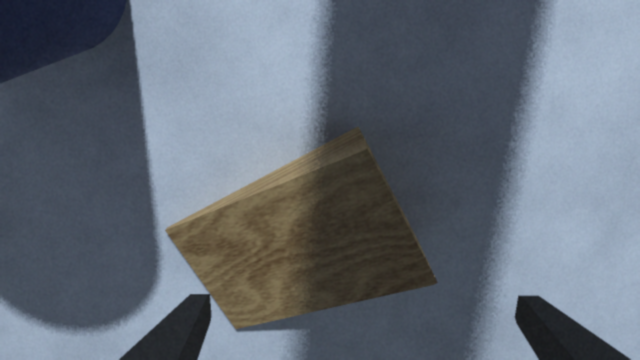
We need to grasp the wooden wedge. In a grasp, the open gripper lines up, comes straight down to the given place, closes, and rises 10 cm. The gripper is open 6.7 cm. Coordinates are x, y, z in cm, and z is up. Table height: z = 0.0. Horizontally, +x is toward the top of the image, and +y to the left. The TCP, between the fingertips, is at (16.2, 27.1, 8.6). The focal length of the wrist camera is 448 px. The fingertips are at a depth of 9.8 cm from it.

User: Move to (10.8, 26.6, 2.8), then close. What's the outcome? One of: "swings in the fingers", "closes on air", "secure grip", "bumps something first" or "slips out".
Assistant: closes on air

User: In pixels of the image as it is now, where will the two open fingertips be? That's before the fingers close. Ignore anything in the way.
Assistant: (270, 336) and (446, 337)

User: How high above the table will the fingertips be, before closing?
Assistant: 2.8 cm

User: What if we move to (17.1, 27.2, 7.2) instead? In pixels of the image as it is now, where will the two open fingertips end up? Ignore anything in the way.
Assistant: (217, 239) and (493, 241)

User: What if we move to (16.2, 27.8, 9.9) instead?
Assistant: (157, 342) and (504, 344)
